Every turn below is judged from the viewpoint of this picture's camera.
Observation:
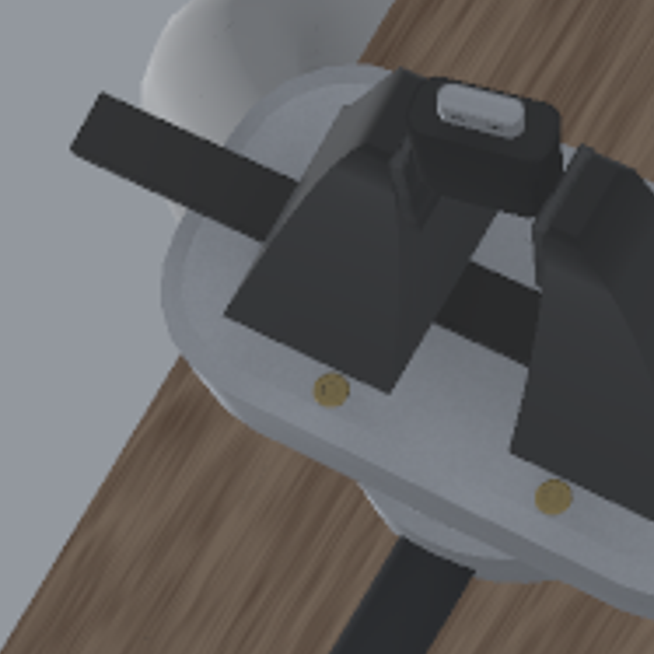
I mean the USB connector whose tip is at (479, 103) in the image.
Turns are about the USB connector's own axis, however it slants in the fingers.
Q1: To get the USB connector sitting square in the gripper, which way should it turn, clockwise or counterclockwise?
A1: clockwise
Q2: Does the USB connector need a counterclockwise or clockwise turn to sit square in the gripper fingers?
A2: clockwise
